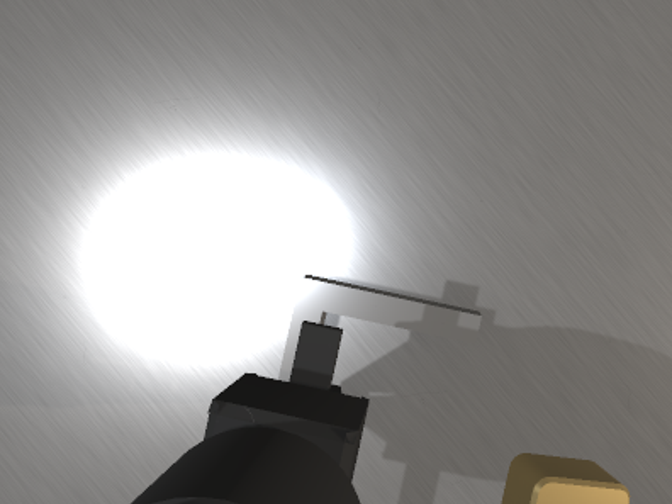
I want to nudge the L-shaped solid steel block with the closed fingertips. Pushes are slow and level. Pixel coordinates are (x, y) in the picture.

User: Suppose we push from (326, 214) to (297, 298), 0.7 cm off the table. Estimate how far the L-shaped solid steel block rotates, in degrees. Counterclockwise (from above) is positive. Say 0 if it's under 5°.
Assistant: 19
